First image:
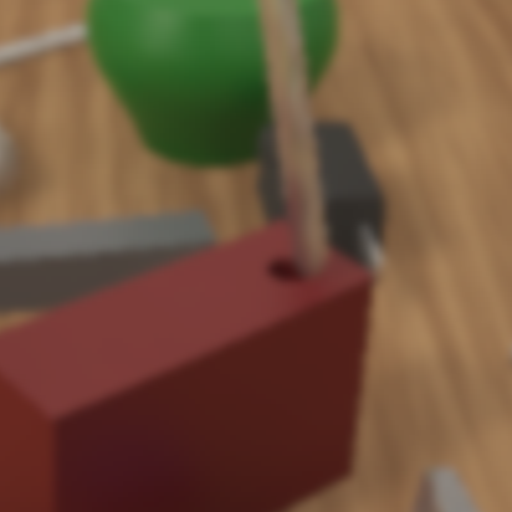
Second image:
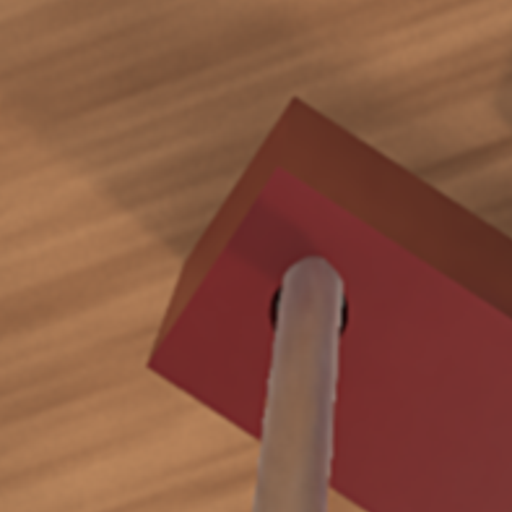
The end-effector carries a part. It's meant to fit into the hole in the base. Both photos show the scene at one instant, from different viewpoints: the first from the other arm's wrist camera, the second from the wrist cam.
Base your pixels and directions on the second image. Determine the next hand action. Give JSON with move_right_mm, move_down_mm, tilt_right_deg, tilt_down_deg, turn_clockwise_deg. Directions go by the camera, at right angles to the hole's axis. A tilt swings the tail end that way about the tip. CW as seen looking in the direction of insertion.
{"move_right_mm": -0.5, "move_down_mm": 4.0, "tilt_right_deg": 1, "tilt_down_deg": -10, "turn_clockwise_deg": 0}
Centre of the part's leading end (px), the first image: (312, 272)
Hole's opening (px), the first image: (289, 269)
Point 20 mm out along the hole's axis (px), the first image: (296, 165)
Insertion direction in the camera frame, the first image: [0.02, 0.93, 0.37]
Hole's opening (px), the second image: (308, 312)
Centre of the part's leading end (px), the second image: (313, 273)
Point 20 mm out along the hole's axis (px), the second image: (302, 371)
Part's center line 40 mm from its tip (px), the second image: (292, 483)
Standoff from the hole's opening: 0.5 mm
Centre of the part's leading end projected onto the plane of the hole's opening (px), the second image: (313, 272)
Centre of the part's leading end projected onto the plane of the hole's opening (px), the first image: (311, 275)
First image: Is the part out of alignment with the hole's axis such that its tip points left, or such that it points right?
Right
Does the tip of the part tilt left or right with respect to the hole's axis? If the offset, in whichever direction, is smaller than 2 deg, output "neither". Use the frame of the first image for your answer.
Right
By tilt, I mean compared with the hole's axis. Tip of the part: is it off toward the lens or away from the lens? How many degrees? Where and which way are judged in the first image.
Toward the lens, 3°
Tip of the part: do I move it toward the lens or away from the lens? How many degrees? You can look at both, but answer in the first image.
Away from the lens, 3°
